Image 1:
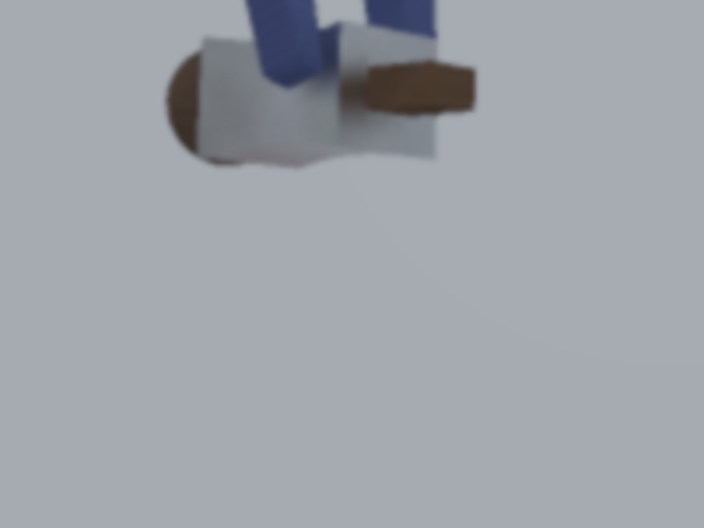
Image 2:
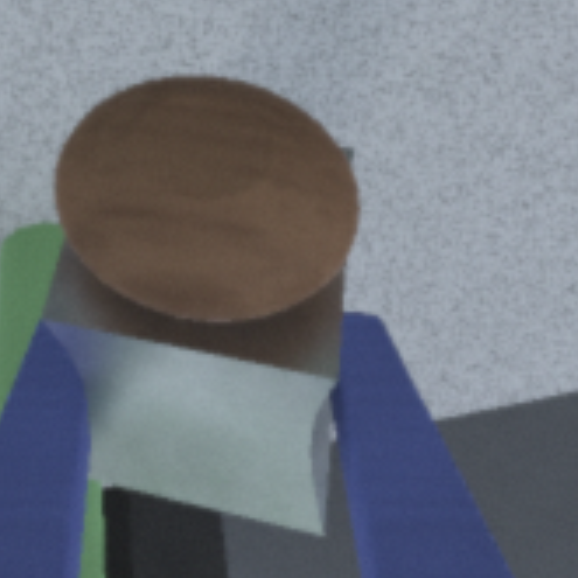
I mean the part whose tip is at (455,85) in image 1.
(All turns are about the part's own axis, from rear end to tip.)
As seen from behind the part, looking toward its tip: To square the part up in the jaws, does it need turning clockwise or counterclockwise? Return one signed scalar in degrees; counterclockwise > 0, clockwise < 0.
+12
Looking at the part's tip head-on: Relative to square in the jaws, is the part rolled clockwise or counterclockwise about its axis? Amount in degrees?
counterclockwise, 12 deg
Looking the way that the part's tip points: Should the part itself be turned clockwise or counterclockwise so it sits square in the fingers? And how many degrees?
counterclockwise, 12 deg
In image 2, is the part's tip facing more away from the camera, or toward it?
away
